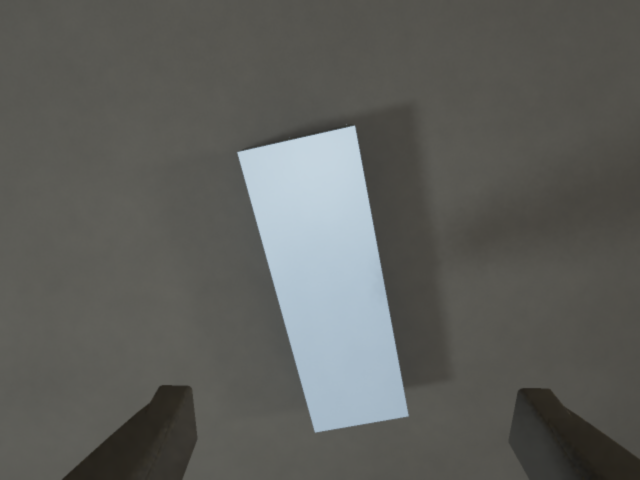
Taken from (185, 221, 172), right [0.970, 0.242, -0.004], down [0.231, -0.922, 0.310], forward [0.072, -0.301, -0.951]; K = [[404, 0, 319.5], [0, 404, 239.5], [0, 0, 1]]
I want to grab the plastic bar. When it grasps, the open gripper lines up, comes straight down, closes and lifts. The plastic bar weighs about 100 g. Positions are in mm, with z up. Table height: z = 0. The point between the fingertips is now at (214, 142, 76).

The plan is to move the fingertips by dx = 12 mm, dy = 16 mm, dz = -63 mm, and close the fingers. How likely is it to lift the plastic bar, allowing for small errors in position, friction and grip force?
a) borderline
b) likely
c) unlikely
a

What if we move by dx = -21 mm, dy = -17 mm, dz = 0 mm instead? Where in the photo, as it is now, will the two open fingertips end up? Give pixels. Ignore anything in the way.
(117, 443) and (424, 445)

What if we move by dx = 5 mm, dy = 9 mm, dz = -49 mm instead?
(246, 310) and (476, 312)

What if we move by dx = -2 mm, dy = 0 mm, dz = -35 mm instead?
(218, 344) and (464, 346)

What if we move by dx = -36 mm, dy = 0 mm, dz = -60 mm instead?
(154, 294) and (370, 296)

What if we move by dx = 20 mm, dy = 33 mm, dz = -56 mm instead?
(298, 257) and (528, 259)

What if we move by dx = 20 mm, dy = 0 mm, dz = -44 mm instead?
(278, 344) and (510, 346)

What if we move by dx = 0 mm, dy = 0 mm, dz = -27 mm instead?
(218, 358) and (477, 360)

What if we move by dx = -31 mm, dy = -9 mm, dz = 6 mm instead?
(72, 430) and (403, 433)
